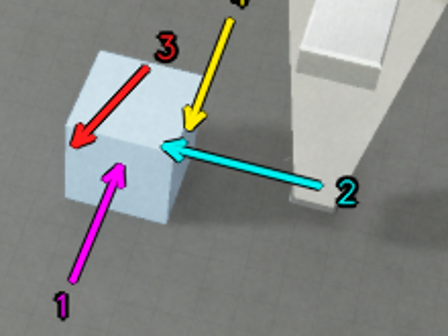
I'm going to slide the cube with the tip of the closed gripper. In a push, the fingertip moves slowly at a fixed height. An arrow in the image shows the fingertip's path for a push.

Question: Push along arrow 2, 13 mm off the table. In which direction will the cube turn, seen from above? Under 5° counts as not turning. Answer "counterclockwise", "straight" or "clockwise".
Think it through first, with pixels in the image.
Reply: The push goes from (319, 185) to (165, 146).
In the image, it goes mostly left.
The center of mass is at (133, 137).
The push's line passes through the center of mass.
Pushing left, through the center of mass, slides it with almost no turn.
Answer: straight
